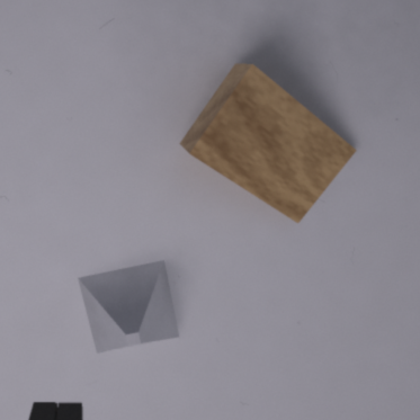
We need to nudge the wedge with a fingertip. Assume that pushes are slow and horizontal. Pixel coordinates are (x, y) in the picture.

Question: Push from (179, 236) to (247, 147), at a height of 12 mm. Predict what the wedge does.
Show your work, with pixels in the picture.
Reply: In the picture, it goes mostly up.
The center of mass is at (256, 137).
The push's line passes through the center of mass.
Pushing up, through the center of mass, slides it with almost no turn.
Answer: It slides along with almost no turn.
